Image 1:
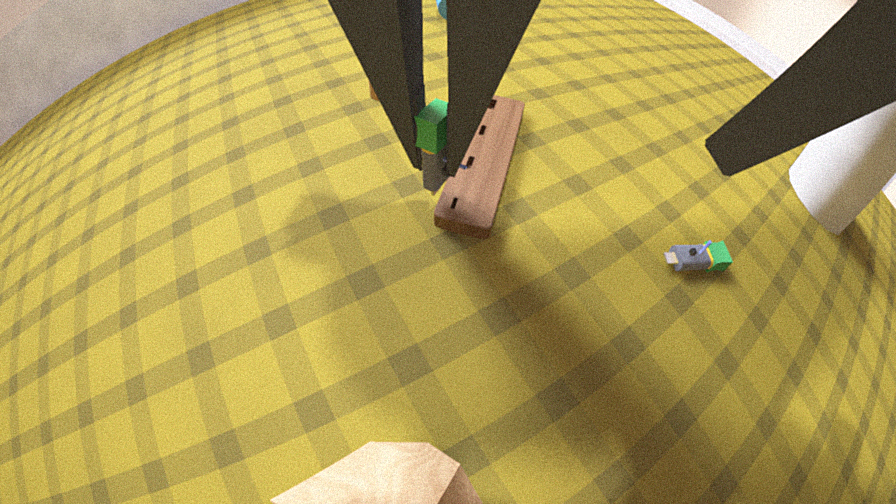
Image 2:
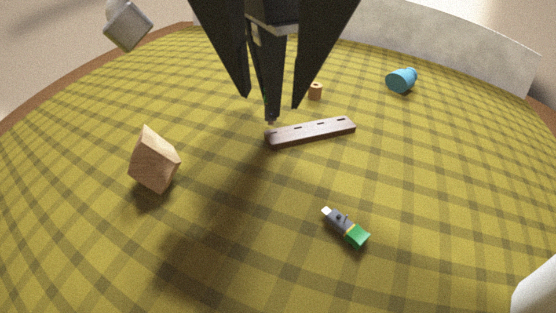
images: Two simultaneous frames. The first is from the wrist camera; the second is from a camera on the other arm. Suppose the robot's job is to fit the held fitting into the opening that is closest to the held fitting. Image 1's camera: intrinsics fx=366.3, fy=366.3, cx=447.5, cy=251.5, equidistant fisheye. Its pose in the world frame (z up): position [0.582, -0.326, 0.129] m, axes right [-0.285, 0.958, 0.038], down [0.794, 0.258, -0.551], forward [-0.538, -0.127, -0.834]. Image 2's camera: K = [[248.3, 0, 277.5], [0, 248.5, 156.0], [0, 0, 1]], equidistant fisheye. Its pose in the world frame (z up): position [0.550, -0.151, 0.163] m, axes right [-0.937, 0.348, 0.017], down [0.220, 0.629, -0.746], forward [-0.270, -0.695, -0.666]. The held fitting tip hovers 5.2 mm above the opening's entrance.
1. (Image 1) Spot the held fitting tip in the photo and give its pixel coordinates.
(436, 191)
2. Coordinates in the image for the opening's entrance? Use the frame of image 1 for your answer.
(454, 202)
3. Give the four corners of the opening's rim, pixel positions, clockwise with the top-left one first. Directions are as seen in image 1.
(453, 196), (458, 198), (454, 209), (449, 208)
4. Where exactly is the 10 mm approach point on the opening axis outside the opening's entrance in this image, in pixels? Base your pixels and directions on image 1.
(455, 187)
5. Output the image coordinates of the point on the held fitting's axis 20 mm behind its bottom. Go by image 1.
(436, 156)
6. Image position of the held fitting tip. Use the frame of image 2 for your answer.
(270, 124)
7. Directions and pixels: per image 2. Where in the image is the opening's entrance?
(273, 132)
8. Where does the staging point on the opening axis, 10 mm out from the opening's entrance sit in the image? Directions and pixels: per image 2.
(273, 124)
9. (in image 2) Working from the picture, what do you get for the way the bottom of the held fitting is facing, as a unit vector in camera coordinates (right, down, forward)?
[-0.01, 0.75, 0.66]
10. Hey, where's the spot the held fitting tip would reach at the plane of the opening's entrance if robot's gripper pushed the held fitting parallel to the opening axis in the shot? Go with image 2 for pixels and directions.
(270, 128)
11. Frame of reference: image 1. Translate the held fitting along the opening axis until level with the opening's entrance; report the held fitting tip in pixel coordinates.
(435, 199)
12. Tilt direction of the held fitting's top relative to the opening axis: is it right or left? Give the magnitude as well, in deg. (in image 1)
1° left
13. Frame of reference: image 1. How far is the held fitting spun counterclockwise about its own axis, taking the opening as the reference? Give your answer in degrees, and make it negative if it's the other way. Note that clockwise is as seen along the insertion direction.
-15
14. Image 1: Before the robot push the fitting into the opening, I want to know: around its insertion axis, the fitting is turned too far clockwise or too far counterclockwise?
Too far clockwise
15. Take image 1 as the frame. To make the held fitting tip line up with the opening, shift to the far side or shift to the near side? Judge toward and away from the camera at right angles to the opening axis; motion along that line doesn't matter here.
Near side
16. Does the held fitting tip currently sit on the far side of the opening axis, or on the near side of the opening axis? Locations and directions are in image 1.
Far side
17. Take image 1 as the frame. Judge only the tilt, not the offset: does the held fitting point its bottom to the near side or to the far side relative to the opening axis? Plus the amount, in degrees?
0°
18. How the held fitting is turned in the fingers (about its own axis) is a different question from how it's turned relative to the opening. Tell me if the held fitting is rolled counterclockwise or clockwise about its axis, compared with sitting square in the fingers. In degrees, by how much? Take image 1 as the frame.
15° clockwise
